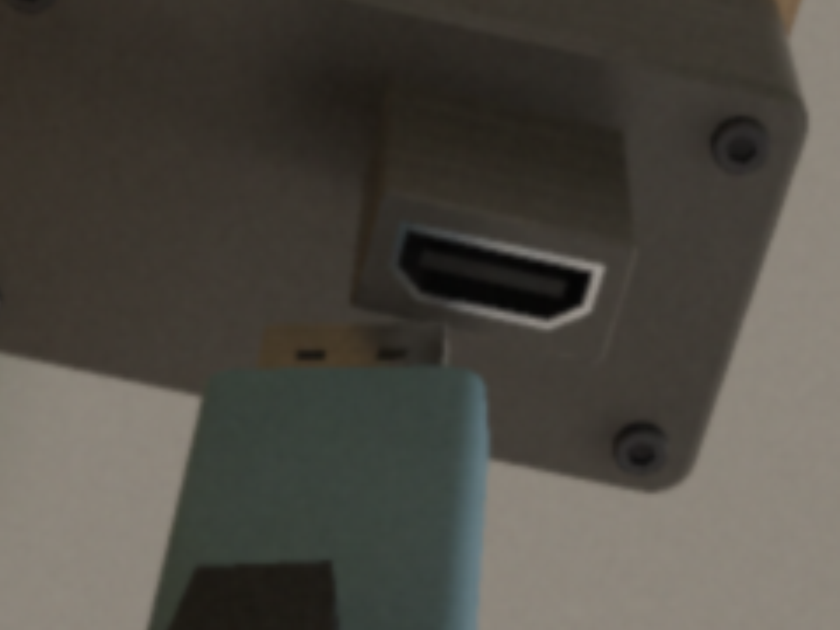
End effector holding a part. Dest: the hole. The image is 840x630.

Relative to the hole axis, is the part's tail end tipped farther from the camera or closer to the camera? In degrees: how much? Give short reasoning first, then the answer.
If it were straight, the part would be seen about 31° from end-on
It's seen about 37° from end-on
Its tail end leans 37 - 31 = 6° farther from the camera, so its tip points closer to the camera
So: 6° farther
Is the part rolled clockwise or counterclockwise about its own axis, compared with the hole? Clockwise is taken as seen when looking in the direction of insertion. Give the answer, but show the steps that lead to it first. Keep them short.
Across its tip, its midline runs from (268, 346) to (448, 344)
Matched to the hole, that would run from (269, 325) to (446, 365)
So it's rolled about 17° counterclockwise
So: counterclockwise
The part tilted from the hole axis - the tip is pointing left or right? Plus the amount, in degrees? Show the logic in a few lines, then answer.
Tip at (358, 345)
20 mm back along its center line: (333, 515)
If it were straight, that would be at (342, 494)
The difference has a component of 8.3 px left
At about 14.33 px/mm, that's 8.3 / 14.33 = 0.6 mm
Its tail end leans asin(0.6 / 20) = 2° that way, so its tip points right
So: 2° right
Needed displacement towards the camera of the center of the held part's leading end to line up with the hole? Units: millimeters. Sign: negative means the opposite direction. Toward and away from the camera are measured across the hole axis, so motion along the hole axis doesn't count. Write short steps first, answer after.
Tip at (358, 345), hole at (492, 278)
Gap along the axis ≈ 0.5 mm
Pushed straight in, it lands at (358, 341)
Its miss has a component of 70.8 px farther from the camera
Scale that way ≈ 11.29 px/mm
Offset = 70.8 / 11.29 = 6.3 mm
So: 6.3
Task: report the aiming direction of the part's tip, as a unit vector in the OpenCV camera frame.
[0.05, -0.50, 0.86]
